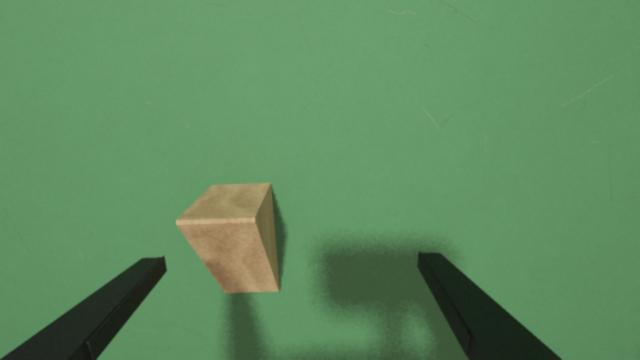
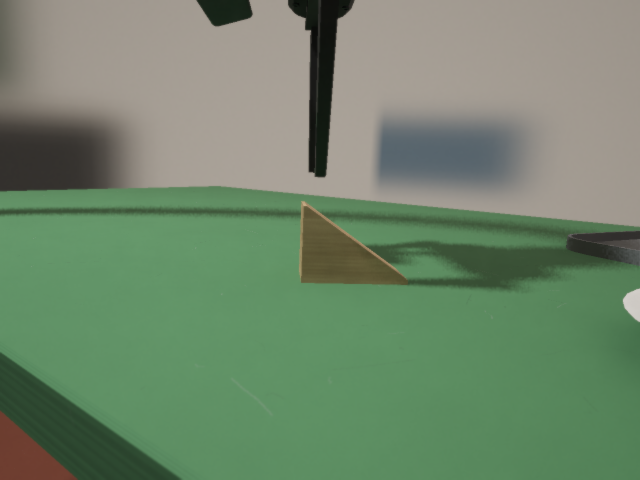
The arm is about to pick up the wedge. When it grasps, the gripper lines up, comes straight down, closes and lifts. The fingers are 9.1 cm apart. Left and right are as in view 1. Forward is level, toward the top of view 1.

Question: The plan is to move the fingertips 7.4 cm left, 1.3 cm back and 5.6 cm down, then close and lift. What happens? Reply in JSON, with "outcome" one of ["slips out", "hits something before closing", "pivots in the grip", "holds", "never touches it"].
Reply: {"outcome": "hits something before closing"}
